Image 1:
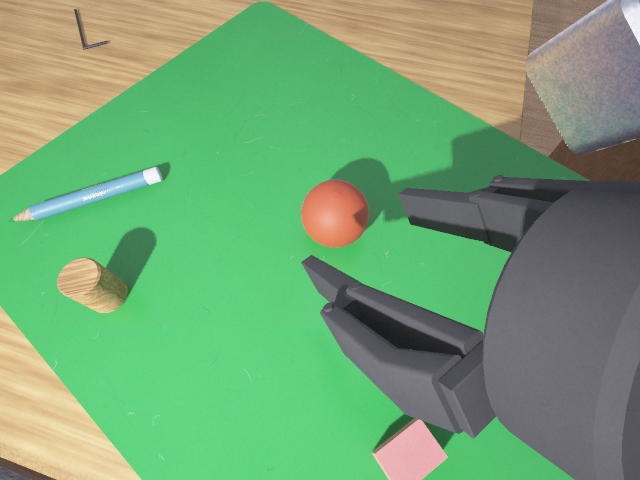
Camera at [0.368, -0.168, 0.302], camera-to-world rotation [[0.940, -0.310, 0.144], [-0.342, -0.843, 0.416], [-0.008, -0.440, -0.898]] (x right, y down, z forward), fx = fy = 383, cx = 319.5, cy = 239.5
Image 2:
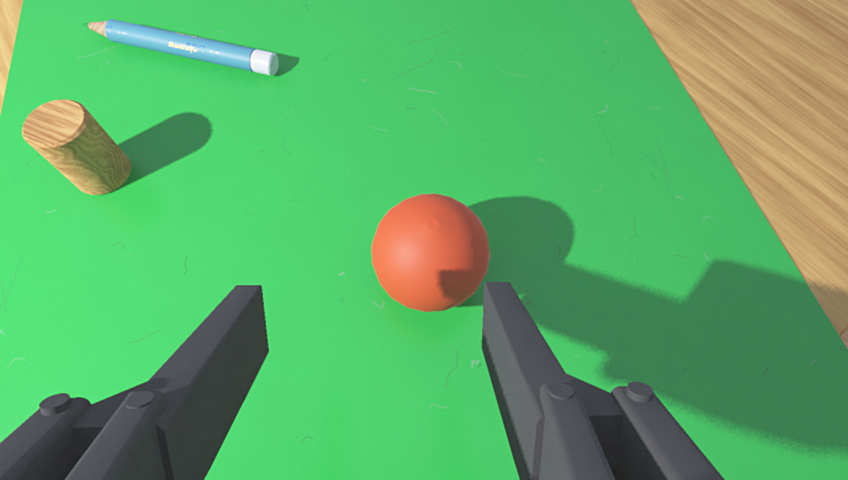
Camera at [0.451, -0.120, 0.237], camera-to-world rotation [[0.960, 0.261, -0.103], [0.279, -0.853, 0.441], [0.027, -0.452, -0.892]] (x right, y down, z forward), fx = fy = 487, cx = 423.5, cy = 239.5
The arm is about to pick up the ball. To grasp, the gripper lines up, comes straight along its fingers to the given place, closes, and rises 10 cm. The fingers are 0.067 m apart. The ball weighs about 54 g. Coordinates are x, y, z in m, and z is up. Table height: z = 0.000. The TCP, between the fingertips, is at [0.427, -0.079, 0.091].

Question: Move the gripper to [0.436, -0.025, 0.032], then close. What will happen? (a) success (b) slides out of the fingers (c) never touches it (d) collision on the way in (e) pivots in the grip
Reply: a
